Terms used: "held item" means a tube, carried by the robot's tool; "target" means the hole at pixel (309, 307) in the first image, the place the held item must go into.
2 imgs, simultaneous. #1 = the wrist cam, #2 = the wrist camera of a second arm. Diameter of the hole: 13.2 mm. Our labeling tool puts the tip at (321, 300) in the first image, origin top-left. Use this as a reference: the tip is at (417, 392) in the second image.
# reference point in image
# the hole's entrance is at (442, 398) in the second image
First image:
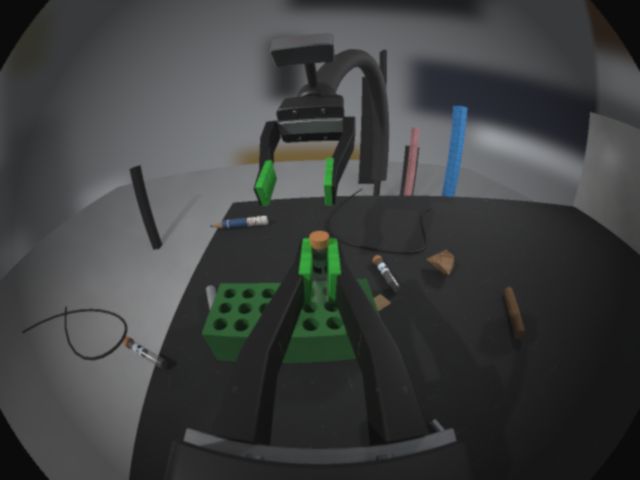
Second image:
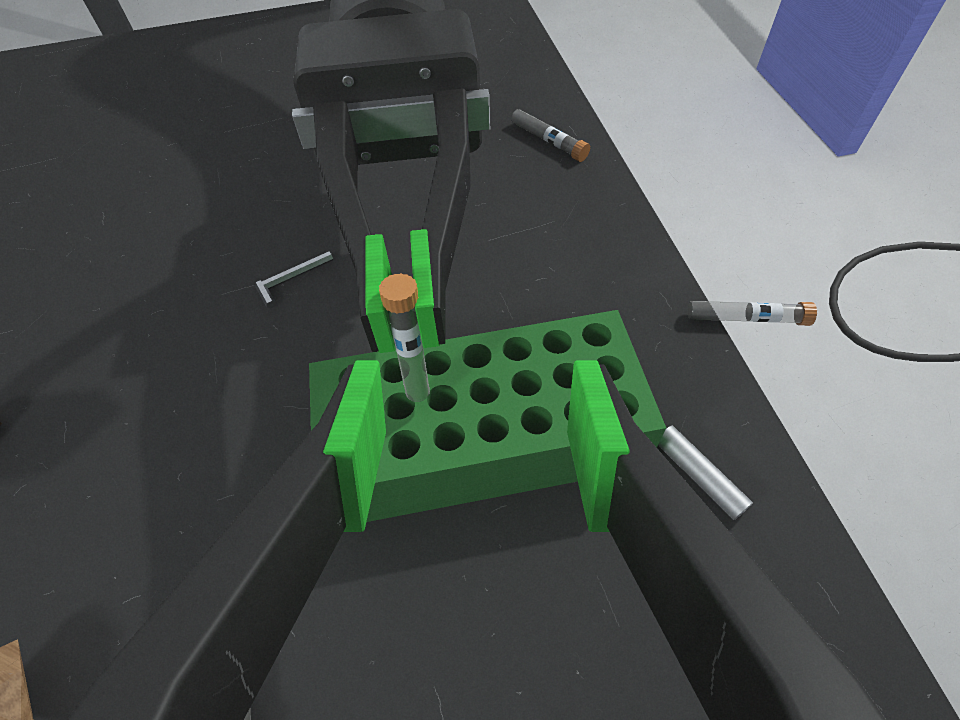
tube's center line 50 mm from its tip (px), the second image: (402, 311)
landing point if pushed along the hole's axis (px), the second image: (420, 401)
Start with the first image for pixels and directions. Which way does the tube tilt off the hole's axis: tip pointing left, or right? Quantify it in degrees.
right, 1 degree
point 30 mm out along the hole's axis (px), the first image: (308, 280)
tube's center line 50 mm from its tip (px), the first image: (319, 251)
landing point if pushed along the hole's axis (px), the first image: (321, 306)
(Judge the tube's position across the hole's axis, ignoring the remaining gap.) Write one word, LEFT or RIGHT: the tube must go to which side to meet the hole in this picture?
LEFT
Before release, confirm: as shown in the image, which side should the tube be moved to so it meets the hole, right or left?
Left
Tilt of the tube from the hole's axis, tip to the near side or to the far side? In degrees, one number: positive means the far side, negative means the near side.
3
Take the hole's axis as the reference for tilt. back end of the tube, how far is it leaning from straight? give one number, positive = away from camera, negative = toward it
-3°
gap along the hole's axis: 7 mm
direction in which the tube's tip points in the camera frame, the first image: [0.02, 0.83, 0.55]
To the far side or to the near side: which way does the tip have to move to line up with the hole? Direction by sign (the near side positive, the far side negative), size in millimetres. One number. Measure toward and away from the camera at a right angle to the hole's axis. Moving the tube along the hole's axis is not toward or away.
0
